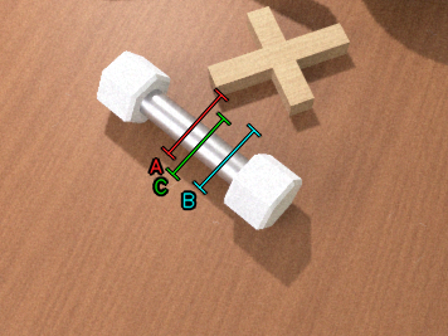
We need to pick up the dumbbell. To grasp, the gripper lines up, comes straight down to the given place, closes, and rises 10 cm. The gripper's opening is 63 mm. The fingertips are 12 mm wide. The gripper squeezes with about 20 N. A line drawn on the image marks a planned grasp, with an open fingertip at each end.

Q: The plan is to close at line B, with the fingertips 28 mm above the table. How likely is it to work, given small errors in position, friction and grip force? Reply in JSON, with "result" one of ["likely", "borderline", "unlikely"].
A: {"result": "unlikely"}
